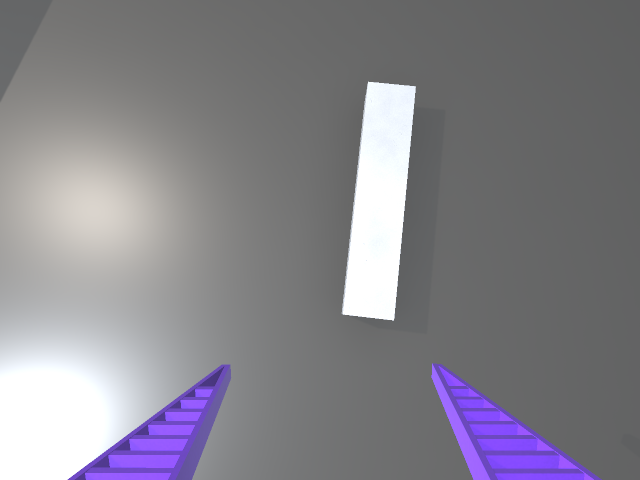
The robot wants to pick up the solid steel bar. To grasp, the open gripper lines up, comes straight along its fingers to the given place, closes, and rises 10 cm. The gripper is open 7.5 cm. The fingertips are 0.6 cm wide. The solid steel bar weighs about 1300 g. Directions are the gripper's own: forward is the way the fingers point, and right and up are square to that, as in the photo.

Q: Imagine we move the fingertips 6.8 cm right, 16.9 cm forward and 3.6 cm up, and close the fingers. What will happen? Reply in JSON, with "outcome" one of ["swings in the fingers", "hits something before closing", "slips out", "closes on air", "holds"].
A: {"outcome": "hits something before closing"}

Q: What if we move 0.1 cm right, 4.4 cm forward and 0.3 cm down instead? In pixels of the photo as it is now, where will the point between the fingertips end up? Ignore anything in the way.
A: (332, 331)

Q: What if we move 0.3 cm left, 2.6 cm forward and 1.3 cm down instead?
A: (323, 368)

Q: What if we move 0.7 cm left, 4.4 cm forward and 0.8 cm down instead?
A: (316, 341)

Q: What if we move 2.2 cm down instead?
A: (331, 424)

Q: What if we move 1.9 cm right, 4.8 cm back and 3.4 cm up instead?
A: (405, 342)

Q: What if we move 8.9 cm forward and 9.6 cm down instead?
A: (331, 443)

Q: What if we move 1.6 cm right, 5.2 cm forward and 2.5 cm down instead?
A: (363, 365)

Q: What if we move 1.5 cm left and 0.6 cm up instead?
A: (290, 356)
